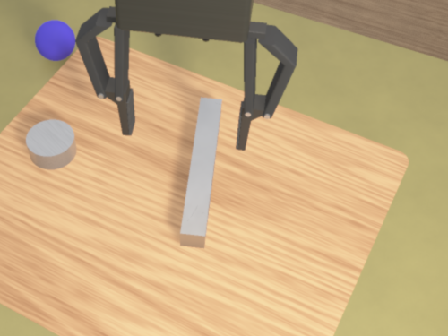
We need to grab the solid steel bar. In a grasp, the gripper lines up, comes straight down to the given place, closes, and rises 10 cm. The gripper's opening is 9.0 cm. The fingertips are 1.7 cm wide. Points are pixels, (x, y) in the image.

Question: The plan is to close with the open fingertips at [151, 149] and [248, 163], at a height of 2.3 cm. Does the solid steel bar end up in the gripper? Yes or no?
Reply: No
